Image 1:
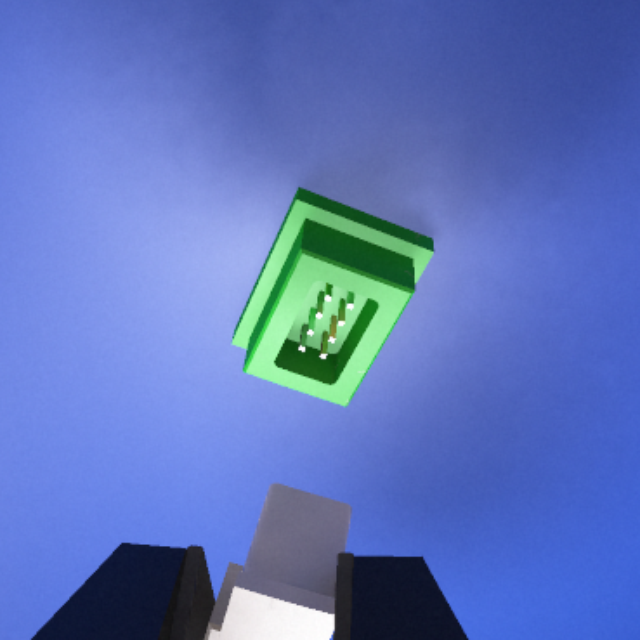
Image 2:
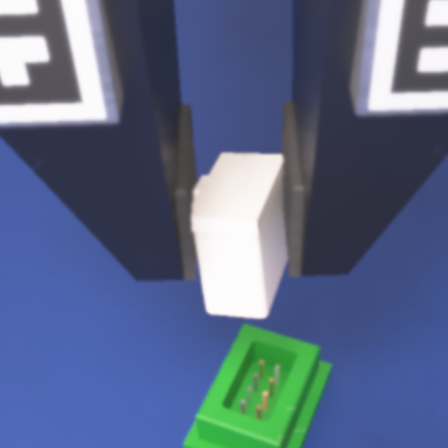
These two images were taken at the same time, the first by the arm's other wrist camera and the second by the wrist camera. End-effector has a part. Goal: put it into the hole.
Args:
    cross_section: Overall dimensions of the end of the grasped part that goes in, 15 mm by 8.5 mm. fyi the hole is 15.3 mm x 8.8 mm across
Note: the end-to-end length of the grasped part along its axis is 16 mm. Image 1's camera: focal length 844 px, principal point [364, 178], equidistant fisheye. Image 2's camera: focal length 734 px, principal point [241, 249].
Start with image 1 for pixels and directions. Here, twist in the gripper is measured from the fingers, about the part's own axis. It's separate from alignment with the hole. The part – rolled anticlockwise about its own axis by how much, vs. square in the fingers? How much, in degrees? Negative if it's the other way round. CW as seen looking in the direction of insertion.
-16.0

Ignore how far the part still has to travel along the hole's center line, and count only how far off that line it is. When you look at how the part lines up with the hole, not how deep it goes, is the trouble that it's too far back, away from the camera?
Yes

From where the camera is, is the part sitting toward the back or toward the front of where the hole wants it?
back

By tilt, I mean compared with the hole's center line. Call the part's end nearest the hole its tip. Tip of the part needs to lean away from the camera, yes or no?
No

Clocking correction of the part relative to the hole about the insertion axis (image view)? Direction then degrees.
CW 8.0 deg

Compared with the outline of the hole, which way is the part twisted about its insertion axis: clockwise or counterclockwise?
It's twisted counterclockwise.
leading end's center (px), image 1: [295, 543]
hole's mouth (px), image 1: [325, 335]
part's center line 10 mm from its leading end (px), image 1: [277, 611]
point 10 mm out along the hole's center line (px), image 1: [320, 388]
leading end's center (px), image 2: [249, 282]
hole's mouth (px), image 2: [260, 379]
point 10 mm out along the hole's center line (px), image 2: [260, 344]
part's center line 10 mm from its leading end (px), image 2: [242, 223]
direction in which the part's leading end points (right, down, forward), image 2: [0.10, 0.82, 0.57]
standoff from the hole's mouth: 29.8 mm
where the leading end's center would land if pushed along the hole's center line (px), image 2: [252, 399]
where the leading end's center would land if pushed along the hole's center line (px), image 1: [313, 359]
